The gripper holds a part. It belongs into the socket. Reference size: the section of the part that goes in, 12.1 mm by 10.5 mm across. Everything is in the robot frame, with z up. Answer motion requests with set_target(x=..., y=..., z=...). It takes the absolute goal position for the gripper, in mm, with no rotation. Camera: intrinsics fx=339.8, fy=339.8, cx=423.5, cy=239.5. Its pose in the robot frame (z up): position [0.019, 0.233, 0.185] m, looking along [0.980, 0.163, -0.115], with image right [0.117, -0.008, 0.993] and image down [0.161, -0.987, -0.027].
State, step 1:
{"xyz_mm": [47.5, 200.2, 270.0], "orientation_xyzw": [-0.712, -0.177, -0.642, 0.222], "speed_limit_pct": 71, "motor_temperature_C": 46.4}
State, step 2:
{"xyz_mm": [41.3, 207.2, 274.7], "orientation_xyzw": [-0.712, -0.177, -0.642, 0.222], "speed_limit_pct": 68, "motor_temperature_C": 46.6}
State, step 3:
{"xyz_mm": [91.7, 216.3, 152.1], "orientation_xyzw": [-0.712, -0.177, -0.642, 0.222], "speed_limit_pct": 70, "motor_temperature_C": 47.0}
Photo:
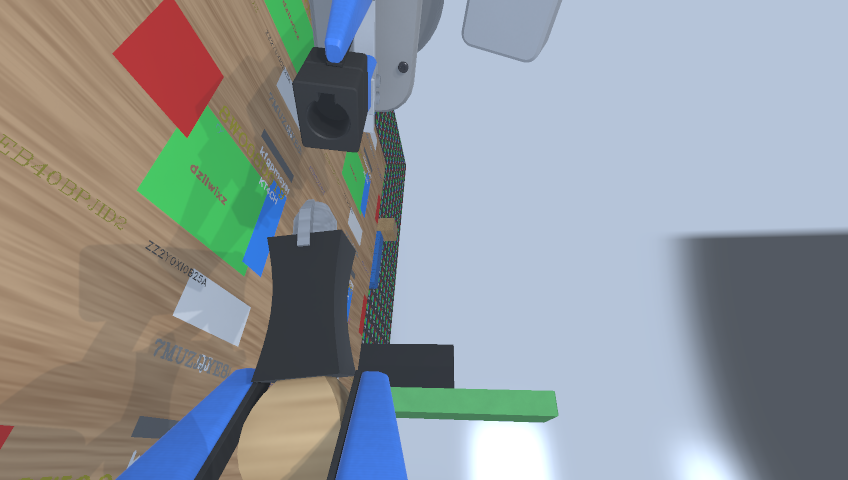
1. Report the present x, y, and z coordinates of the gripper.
[91.7, 216.3, 152.1]

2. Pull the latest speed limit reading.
70%

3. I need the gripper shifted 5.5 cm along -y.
set_target(x=91.7, y=161.3, z=152.1)

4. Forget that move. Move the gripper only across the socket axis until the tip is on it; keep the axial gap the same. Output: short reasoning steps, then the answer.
Now at [91.7, 216.3, 152.1]
Move by [-8.8, 5.4, 1.6]
x: 91.7 - 8.8 = 82.9
y: 216.3 + 5.4 = 221.7
z: 152.1 + 1.6 = 153.7
Answer: set_target(x=82.9, y=221.7, z=153.7)

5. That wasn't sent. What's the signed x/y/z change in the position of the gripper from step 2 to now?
[50.4, 9.1, -122.6]
